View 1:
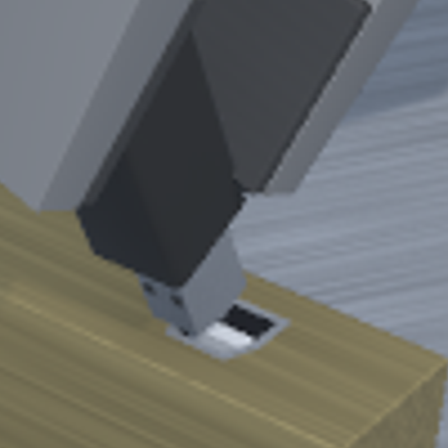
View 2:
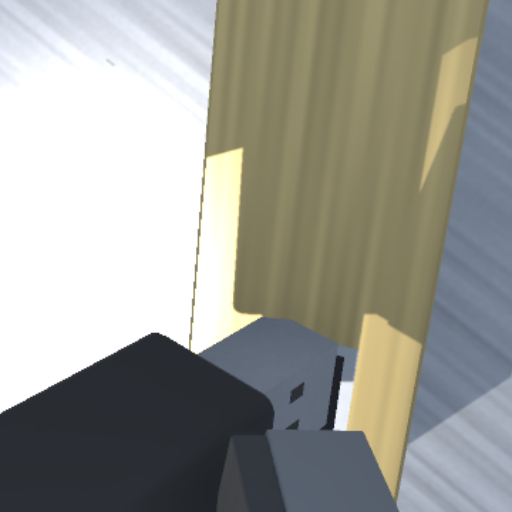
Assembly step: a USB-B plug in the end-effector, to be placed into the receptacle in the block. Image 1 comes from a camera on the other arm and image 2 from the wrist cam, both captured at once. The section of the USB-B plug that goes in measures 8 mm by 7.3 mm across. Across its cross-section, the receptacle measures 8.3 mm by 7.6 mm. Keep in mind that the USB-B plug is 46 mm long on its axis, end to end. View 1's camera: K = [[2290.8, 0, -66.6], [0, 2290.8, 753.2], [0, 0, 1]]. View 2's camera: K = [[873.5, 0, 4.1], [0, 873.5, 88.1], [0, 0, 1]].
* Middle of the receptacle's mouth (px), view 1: [222, 325]
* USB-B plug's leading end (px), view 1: [195, 299]
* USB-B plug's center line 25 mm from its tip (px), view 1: [137, 143]
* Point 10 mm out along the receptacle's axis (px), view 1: [229, 240]
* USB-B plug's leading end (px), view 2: [295, 362]
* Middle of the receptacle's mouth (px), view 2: [293, 384]
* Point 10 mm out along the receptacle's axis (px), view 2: [275, 457]
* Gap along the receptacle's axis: 1.6 mm
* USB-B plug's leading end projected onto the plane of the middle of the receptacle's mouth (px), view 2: [297, 352]
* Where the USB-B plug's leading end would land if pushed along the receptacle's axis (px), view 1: [194, 313]

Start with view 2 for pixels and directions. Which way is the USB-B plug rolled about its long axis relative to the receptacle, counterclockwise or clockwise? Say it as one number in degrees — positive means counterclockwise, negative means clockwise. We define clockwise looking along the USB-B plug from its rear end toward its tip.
0.0

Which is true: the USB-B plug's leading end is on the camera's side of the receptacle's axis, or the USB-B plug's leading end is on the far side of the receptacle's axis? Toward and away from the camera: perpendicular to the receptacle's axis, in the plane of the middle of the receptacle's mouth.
Camera's side

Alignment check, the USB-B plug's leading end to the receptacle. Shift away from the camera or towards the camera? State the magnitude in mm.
Away, 3.4 mm

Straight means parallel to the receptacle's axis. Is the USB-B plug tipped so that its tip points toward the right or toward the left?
Its tip points toward the right.

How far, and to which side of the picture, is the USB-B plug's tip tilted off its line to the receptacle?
25.4° to the right

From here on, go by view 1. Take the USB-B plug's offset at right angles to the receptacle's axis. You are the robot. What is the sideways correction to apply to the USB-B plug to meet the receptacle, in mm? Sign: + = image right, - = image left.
+2.9 mm
